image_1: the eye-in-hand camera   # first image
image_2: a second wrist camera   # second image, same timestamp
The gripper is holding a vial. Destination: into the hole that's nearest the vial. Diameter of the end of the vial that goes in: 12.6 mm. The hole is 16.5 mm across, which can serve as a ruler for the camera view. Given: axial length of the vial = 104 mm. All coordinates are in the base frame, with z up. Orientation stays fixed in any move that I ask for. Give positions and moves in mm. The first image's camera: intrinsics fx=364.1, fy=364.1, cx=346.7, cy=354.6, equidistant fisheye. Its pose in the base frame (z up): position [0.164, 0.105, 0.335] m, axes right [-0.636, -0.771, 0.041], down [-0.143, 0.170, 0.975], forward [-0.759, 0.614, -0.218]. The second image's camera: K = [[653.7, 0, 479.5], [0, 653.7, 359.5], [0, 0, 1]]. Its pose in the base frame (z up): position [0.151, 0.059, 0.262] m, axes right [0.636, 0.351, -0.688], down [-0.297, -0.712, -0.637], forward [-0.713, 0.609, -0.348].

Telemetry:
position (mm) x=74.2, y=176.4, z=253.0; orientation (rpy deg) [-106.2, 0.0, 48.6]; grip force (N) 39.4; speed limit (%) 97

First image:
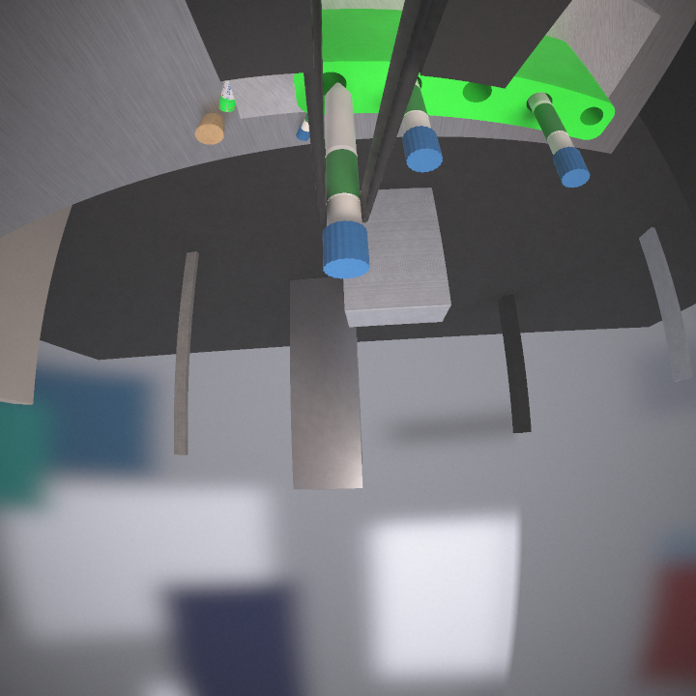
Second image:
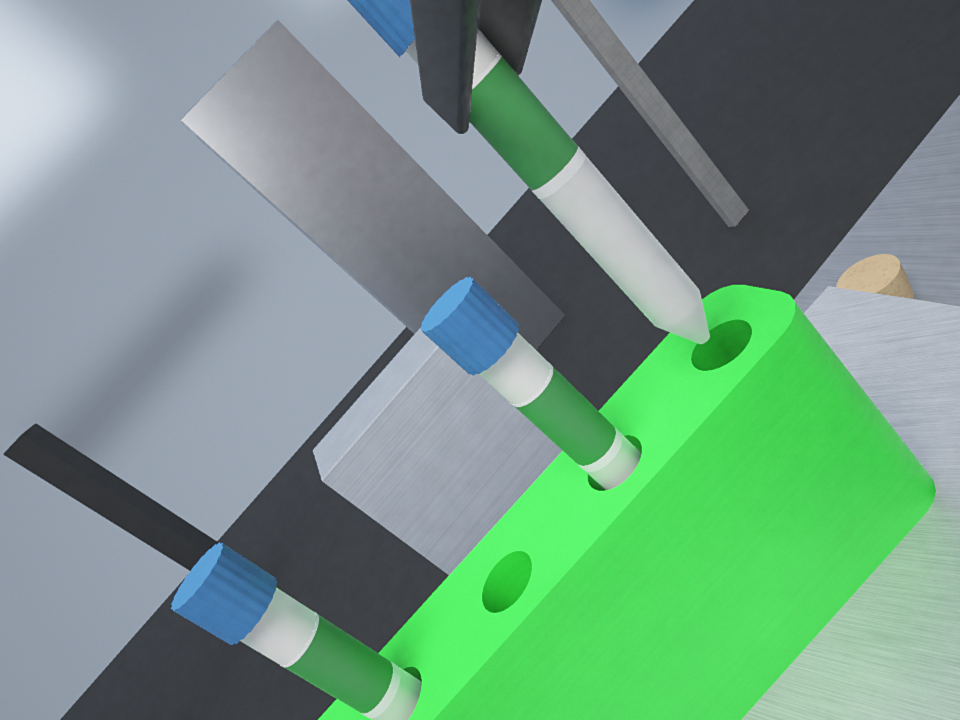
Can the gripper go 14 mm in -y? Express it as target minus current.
x=0.0, y=-14.0, z=0.0
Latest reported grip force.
39.4 N
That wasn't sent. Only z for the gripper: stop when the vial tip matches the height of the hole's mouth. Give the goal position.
x=74.2, y=176.4, z=245.2
